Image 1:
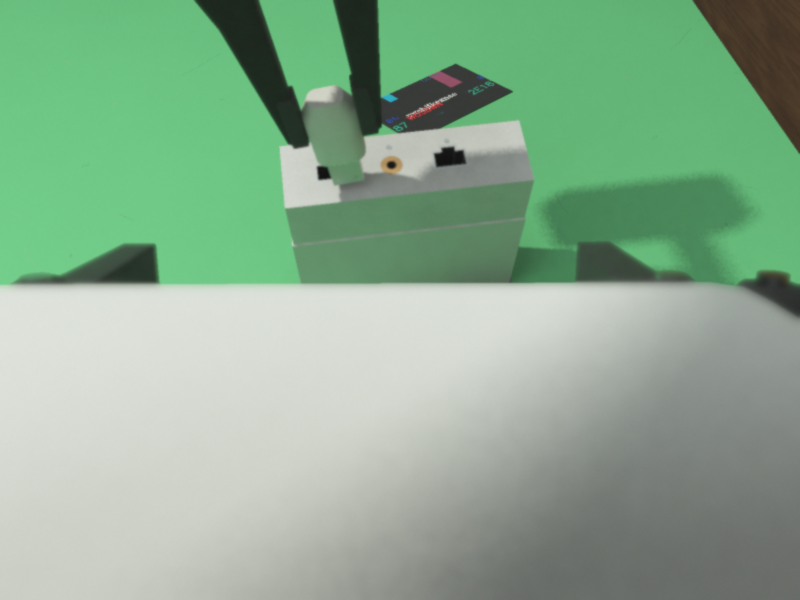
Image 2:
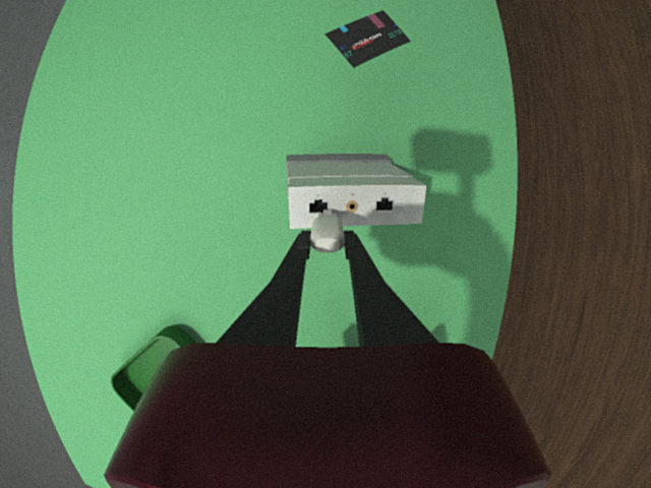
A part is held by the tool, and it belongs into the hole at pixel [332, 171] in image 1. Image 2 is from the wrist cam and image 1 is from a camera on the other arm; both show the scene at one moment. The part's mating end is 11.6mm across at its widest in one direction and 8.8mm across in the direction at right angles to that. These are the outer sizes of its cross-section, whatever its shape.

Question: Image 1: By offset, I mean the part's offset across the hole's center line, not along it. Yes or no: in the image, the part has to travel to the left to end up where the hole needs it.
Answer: Yes

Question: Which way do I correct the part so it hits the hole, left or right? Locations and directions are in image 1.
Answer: left

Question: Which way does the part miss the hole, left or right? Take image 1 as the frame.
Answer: right

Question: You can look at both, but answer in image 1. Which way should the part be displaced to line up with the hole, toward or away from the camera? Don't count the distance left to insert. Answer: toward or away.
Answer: away

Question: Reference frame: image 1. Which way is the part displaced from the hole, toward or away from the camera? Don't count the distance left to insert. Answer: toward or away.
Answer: toward

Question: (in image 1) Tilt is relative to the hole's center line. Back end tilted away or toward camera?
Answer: away

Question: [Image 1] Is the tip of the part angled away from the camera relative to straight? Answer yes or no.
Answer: no

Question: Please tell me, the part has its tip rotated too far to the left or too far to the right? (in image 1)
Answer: Too far to the right.

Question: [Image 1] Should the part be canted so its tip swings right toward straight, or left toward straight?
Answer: Left

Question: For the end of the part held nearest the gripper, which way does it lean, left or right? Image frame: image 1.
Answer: left
